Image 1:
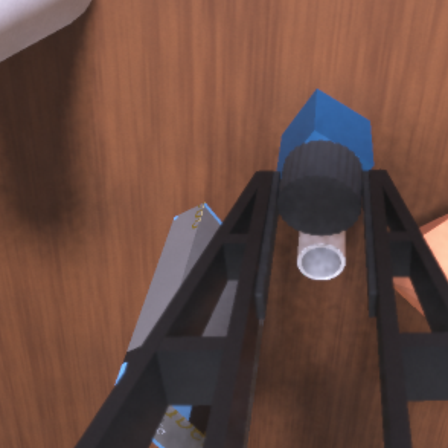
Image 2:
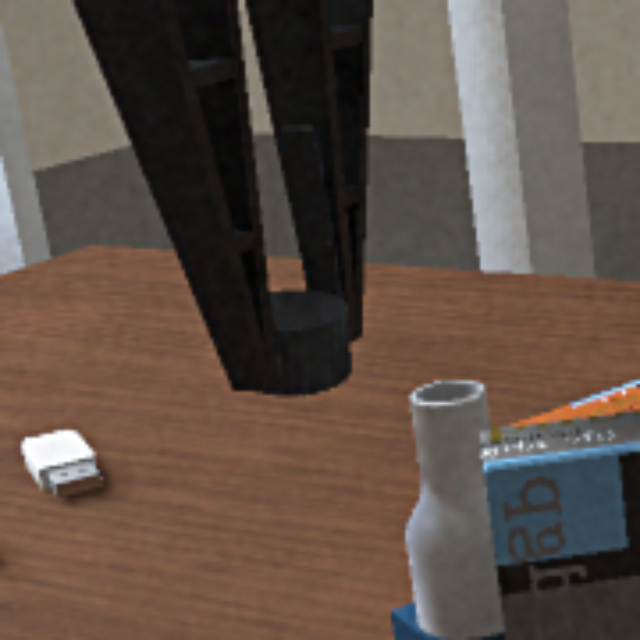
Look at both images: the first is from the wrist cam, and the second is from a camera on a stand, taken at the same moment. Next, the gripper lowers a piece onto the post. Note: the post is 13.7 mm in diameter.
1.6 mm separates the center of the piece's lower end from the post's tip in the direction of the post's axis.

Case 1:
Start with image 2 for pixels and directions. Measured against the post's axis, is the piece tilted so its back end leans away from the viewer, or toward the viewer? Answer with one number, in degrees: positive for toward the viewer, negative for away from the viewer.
7
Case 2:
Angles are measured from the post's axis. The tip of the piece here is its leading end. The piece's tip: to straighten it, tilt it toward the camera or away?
Toward, by 7°.
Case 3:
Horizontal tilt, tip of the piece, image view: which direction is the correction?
Right
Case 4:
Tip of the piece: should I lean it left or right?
Right.
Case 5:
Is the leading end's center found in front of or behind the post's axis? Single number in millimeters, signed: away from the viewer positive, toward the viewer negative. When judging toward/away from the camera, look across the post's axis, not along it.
18.9
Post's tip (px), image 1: (321,262)
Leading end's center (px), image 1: (323,170)
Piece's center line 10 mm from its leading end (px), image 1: (319,198)
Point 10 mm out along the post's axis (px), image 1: (320,288)
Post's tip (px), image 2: (447,391)
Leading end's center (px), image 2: (296,373)
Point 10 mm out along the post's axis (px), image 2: (440,339)
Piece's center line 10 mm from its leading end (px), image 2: (292,324)
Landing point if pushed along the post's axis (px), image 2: (297,381)
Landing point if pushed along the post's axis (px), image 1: (323,167)
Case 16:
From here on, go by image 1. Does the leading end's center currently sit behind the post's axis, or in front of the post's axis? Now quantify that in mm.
In front, 32.4 mm
